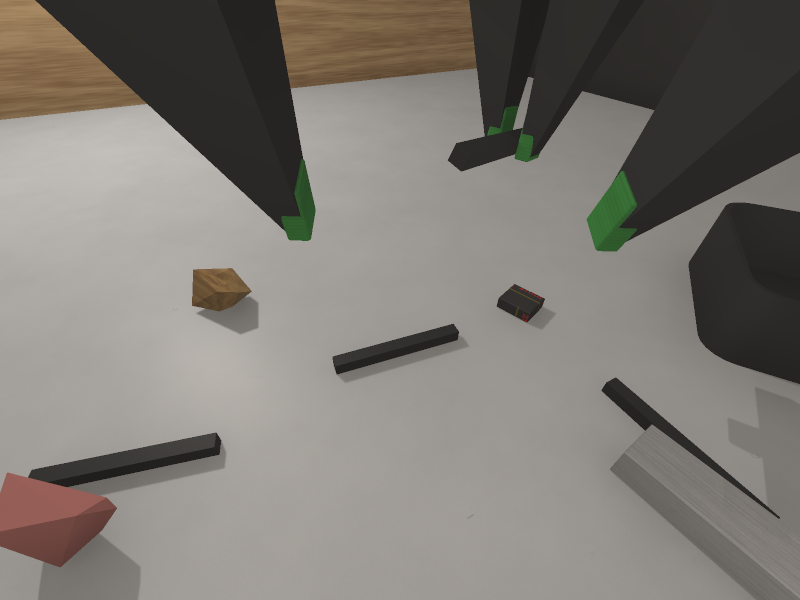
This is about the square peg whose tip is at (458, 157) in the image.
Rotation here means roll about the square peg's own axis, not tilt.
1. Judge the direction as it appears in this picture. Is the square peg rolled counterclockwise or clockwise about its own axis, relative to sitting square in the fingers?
clockwise

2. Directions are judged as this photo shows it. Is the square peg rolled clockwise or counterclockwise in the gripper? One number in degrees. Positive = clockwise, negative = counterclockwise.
20

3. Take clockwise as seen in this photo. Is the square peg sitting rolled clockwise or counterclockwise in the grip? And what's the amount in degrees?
clockwise, 20°

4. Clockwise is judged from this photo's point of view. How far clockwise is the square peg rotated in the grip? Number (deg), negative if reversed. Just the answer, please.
20
